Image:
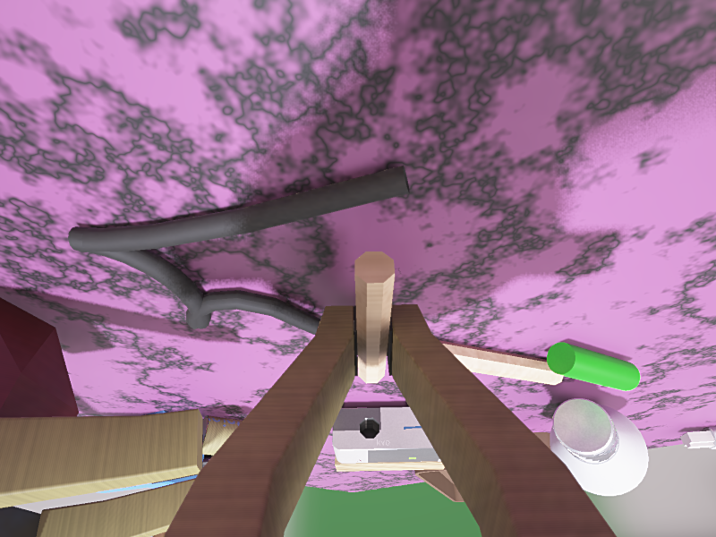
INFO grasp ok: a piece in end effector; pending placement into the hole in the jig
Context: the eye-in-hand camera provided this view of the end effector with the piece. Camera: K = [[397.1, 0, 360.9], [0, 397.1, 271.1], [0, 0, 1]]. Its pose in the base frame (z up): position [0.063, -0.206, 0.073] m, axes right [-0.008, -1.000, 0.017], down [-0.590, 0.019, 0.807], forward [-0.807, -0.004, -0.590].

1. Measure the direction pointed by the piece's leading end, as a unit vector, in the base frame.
[-1.00, 0.00, 0.00]
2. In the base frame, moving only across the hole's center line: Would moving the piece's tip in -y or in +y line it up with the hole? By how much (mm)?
0.0 mm
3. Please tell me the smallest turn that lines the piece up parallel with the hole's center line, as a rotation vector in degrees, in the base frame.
[0, 0, 0]
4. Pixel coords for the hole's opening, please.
[369, 427]
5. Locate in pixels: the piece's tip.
[371, 370]
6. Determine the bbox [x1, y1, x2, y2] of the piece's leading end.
[358, 358, 384, 383]
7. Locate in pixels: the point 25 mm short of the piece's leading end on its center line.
[372, 340]
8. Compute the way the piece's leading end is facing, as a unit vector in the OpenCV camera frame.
[0.01, 0.59, 0.80]
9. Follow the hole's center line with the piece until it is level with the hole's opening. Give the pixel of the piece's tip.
[369, 427]
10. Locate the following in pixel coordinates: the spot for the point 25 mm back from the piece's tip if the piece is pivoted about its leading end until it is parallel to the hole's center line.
[372, 341]
